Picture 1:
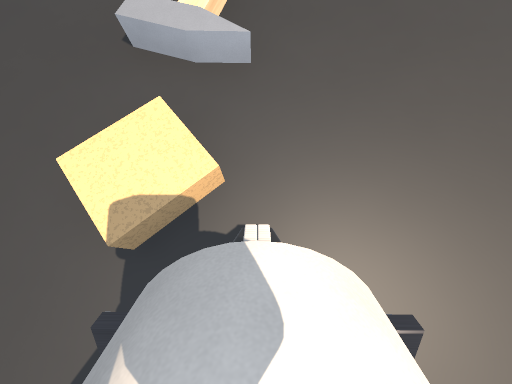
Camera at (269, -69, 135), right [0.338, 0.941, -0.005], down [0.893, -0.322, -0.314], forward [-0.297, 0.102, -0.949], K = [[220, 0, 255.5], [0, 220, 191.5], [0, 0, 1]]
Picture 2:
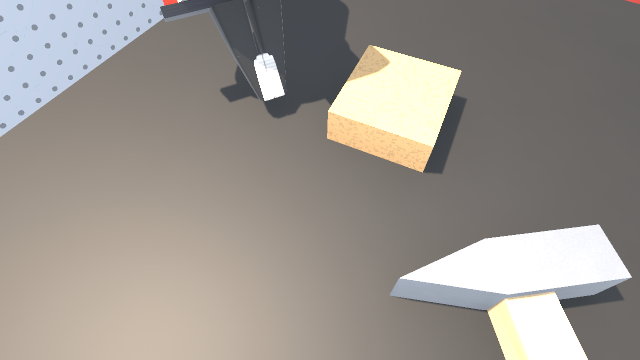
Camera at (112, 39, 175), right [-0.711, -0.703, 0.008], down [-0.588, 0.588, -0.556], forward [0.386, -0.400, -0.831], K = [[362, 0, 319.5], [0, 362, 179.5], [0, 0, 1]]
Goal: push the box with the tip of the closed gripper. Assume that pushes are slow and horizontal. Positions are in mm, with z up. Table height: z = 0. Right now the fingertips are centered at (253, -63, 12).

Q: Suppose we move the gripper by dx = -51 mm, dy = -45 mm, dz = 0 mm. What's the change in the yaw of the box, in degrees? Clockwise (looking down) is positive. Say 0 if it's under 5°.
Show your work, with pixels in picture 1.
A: The push goes from (257, 233) to (157, 178).
In picture 1, it goes mostly left.
The center of mass is at (146, 170).
The push's line passes through the center of mass.
Pushing left, through the center of mass, slides it with almost no turn.
Answer: 0

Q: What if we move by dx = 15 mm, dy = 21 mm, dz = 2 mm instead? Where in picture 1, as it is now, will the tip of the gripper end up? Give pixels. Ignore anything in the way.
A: (304, 246)

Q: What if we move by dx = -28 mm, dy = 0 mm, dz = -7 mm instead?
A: (241, 192)
